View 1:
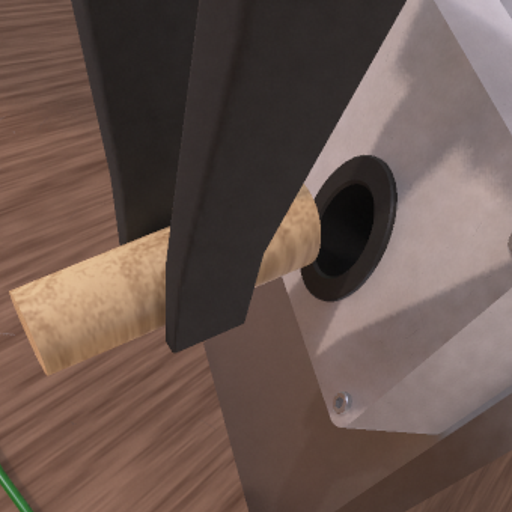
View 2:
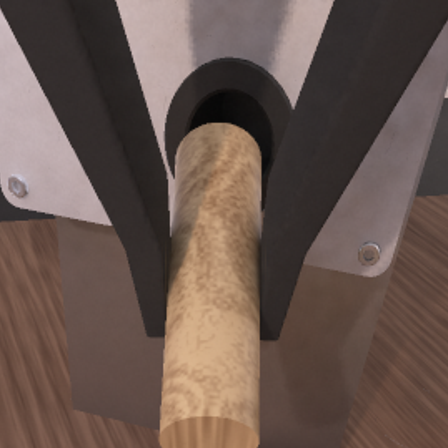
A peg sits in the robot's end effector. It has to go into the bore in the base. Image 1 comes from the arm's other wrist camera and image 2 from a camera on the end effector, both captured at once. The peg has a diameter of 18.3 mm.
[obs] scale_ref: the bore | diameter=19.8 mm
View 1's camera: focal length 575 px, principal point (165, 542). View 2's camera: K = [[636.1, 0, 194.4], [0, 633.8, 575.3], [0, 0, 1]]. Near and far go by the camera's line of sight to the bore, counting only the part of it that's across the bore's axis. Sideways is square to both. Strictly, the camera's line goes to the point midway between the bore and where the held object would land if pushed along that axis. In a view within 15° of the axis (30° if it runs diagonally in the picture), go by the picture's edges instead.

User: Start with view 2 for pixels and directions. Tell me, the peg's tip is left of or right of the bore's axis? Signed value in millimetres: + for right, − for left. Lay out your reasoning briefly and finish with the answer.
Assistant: Tip at (218, 163), bore at (228, 146)
Gap along the axis ≈ 13.2 mm
Pushed straight in, it lands at (234, 147)
Its miss has a component of 5.6 px right
Scale that way ≈ 4.28 px/mm
Offset = 5.6 / 4.28 = 1.3 mm
So: 1.3
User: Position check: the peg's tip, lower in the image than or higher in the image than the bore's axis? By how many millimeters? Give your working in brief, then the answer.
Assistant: Tip at (218, 163), bore at (228, 146)
Gap along the axis ≈ 13.2 mm
Pushed straight in, it lands at (234, 147)
Its miss has a component of 0.5 px down in the image
Scale that way ≈ 5.16 px/mm
Offset = 0.5 / 5.16 = 0.1 mm
So: lower, 0.1 mm
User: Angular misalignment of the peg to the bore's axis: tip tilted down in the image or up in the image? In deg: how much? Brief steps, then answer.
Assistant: Tip at (218, 163)
50 mm back along its center line: (211, 366)
If it were straight, that would be at (135, 252)
The difference has a component of 120.6 px down in the image
At about 5.52 px/mm, that's 120.6 / 5.52 = 21.8 mm
Its back end leans asin(21.8 / 50) = 26° that way, so its tip points up in the image
So: up, 26°
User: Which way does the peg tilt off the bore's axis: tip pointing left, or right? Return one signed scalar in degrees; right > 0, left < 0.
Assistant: -13
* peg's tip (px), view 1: (297, 223)
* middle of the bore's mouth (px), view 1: (340, 230)
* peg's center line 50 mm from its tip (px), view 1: (98, 306)
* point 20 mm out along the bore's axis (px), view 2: (203, 172)
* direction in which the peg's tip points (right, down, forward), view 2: [0.04, -0.96, 0.28]
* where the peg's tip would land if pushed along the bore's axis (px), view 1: (342, 234)
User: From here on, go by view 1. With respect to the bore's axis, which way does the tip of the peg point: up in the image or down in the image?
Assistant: up
